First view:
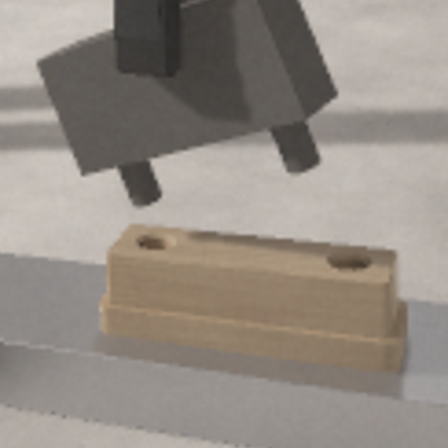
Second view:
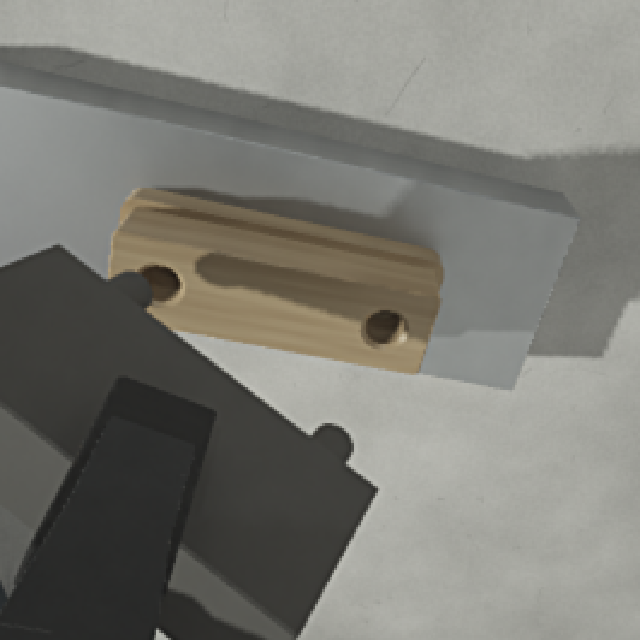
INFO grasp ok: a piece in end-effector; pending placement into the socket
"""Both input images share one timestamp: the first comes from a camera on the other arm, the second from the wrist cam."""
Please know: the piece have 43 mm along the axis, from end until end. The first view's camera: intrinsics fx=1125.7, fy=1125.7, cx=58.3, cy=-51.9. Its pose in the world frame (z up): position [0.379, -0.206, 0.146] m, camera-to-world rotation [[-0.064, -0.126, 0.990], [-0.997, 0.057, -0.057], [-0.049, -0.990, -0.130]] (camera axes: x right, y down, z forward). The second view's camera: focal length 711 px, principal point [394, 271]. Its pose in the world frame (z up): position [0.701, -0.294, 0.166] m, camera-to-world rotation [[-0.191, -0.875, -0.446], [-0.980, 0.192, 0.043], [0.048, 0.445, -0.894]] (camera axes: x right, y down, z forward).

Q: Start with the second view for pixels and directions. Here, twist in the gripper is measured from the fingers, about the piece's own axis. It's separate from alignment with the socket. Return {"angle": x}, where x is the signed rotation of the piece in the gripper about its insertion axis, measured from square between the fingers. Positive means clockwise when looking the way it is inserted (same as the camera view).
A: {"angle": 4}
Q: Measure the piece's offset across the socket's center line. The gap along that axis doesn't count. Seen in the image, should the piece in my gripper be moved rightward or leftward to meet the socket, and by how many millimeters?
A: Rightward, 5.0 mm
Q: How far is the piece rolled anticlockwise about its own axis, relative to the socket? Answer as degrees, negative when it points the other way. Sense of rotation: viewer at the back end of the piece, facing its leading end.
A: -17
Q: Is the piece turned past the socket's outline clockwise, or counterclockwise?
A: clockwise
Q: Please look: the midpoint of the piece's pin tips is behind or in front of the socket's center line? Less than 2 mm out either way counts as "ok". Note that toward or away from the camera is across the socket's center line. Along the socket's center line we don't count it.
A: behind
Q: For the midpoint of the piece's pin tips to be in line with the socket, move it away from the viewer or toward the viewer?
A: toward
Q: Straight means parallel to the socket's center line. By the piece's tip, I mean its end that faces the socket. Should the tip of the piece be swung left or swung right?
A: It should be swung left.
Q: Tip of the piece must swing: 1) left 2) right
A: 1
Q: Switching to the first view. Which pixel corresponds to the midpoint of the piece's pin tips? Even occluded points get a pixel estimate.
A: [222, 186]
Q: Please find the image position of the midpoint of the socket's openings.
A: [249, 251]
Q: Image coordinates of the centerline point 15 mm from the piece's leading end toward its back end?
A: [198, 127]
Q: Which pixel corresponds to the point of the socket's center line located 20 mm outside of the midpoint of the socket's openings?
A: [247, 170]
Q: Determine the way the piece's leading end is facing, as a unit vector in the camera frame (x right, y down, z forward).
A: [0.38, 0.93, -0.03]
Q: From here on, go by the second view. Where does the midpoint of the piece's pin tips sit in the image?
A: [234, 364]
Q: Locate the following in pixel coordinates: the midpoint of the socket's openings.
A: [274, 308]
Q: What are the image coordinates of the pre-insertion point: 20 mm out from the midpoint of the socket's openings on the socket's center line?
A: [263, 362]
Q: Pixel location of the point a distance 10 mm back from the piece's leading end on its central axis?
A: [204, 390]
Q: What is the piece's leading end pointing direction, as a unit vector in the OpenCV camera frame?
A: [0.30, -0.32, 0.90]
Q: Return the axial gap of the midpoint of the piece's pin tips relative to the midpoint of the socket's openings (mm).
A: 17.0
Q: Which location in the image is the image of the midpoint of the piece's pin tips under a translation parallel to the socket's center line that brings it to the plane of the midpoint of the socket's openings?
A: [246, 318]
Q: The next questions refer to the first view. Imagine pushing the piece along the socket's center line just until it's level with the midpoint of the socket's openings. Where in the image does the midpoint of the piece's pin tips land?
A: [224, 254]
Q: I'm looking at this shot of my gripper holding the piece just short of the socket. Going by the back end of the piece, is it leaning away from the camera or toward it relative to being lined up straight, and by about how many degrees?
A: Away from the camera, 6°
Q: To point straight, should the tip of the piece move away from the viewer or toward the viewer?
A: away
